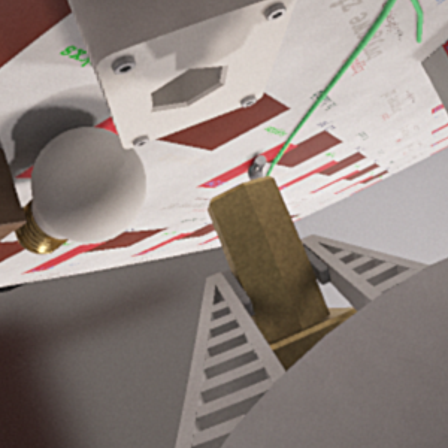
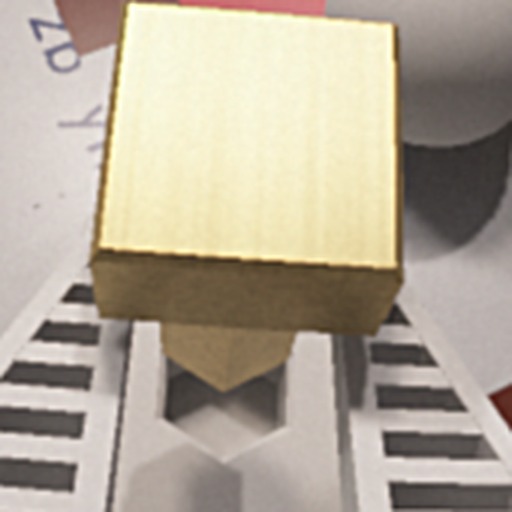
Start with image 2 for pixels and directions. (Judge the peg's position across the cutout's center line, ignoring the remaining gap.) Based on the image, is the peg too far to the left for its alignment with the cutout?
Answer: Yes

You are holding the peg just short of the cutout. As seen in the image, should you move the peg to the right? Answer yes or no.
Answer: Yes

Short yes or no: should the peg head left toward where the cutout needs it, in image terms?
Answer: No
